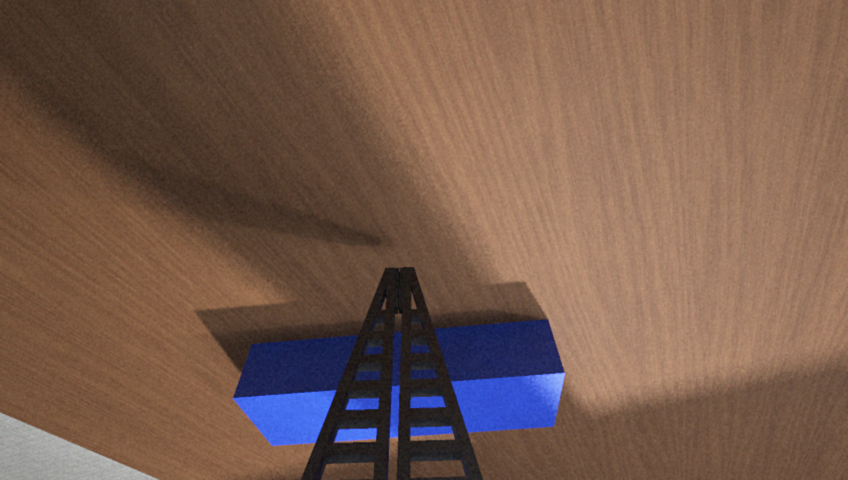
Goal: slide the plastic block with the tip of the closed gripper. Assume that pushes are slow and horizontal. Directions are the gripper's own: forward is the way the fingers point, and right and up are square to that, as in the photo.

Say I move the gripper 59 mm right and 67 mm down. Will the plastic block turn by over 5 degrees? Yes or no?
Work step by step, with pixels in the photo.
The push goes from (399, 270) to (523, 361).
In the photo, it goes mostly right.
The center of mass is at (403, 385).
The push's line passes above the center of mass.
Pushing right, above the center of mass, turns it clockwise.
Answer: Yes

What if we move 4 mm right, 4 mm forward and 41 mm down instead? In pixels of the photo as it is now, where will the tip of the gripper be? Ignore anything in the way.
(413, 325)

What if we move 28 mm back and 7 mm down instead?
(398, 339)

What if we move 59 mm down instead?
(407, 355)

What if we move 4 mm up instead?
(399, 263)
